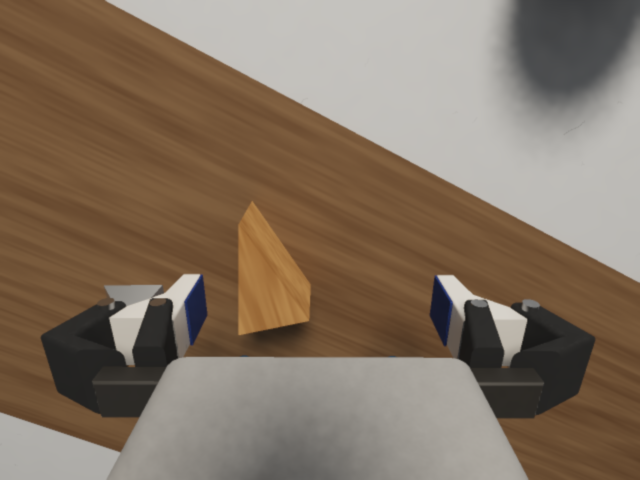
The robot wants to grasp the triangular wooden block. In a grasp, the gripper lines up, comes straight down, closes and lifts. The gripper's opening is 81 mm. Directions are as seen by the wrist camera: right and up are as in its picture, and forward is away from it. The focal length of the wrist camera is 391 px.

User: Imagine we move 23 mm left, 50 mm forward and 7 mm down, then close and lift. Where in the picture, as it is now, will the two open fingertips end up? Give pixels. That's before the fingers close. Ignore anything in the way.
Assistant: (188, 294) and (355, 295)

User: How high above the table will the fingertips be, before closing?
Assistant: 14 mm

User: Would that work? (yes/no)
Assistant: yes

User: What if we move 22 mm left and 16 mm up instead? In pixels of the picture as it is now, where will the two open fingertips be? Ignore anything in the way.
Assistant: (143, 249) and (370, 250)

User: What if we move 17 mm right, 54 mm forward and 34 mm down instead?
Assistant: (272, 349) and (436, 349)

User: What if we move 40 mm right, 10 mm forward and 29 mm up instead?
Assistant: (318, 214) and (529, 215)
